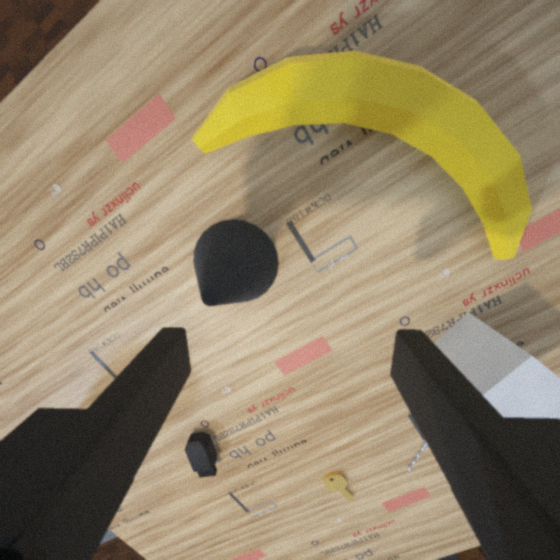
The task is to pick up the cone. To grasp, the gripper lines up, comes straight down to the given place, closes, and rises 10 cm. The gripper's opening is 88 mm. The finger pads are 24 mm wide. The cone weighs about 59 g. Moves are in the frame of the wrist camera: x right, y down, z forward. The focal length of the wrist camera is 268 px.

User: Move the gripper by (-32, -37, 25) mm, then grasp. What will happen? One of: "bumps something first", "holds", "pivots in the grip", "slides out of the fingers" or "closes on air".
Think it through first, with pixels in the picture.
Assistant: Open fingertips: (145, 268) and (311, 268)
Their height above the table: 41 mm
Way in: clear.
The fingers overlap it by 21 mm from their tips.
Width at the pads: 25 mm
Once gripped, the pads press on it about 20° from head-on.
Weight: about 59 g
Center of mass: (230, 270), 4 mm horizontally from the middle of where it's gripped
The pads can hold that.
Answer: holds

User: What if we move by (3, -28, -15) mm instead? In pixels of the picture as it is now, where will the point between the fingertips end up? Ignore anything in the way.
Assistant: (298, 289)

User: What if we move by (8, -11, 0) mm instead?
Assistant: (307, 327)

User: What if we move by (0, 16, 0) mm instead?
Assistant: (289, 389)
